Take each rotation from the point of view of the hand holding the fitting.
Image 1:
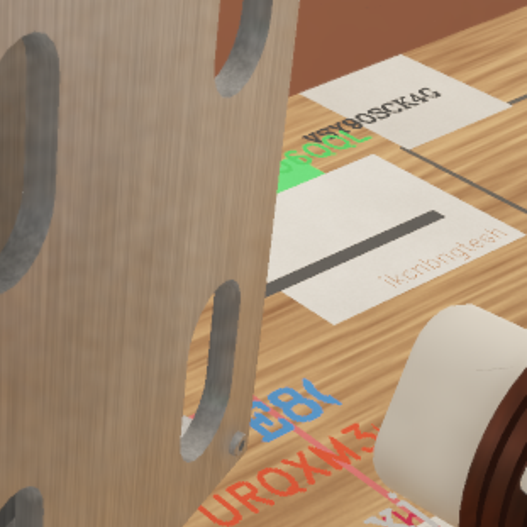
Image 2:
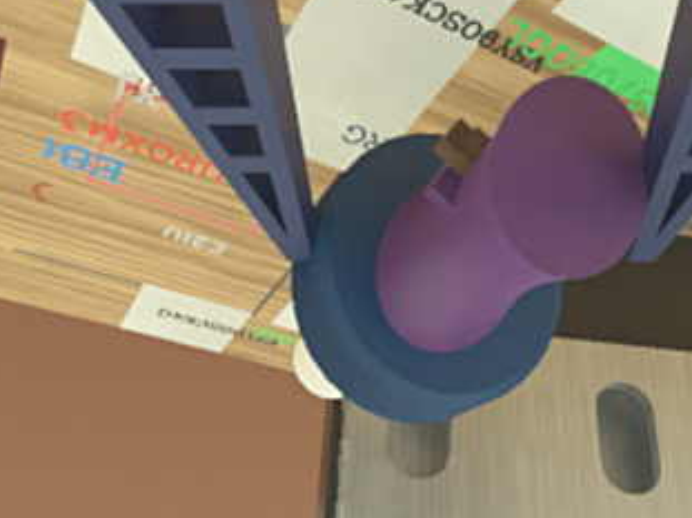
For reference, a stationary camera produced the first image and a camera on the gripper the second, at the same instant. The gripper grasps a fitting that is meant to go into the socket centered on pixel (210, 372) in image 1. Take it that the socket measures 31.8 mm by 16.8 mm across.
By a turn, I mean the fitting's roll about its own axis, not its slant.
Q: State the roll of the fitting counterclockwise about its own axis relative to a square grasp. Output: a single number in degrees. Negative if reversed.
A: -30.9
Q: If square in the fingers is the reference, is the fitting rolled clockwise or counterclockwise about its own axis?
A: Clockwise
